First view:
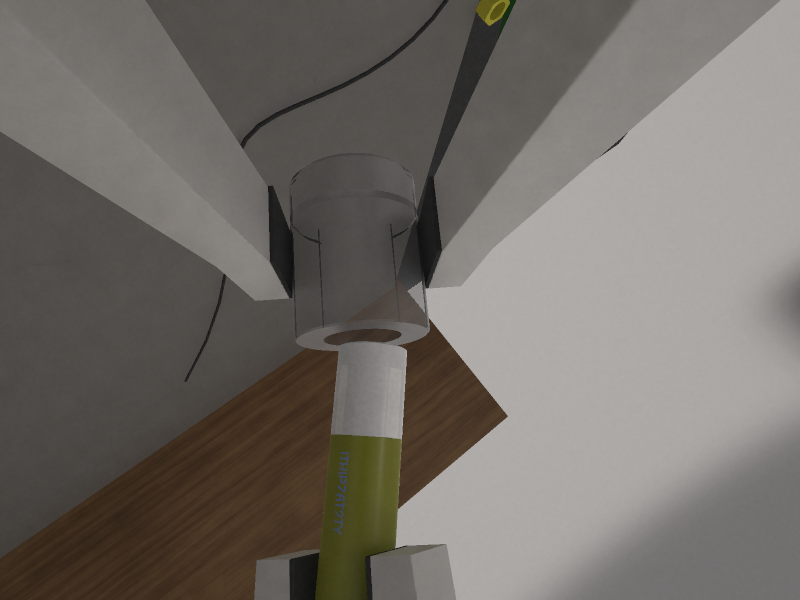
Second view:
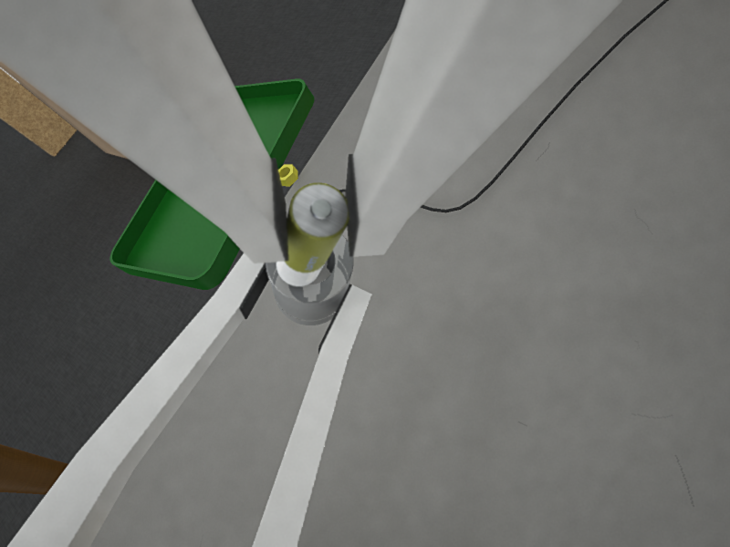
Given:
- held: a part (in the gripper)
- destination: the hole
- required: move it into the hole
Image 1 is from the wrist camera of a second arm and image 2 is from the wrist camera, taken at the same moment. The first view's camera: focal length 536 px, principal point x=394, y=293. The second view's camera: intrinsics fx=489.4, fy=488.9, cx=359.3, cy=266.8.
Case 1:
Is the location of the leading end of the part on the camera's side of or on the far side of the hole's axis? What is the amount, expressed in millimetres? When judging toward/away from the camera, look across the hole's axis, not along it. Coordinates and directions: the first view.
4.2 mm to the camera's side
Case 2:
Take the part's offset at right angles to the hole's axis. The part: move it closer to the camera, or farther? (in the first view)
Farther
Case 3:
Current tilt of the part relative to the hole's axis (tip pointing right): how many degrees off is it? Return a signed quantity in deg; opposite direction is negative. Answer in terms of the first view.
8.6
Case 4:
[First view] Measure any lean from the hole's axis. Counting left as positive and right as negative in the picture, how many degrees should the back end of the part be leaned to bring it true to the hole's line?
-8.6°
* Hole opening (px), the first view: x=362, y=337
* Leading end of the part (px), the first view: x=373, y=347
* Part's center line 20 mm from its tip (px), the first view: x=365, y=446
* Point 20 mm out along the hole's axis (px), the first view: x=369, y=431
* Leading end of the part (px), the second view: x=298, y=265
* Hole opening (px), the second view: x=310, y=260
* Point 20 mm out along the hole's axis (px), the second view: x=309, y=238
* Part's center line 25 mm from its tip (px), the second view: x=307, y=242
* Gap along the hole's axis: 3.1 mm
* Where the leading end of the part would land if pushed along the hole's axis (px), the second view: x=298, y=268
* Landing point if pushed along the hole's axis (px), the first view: x=372, y=333
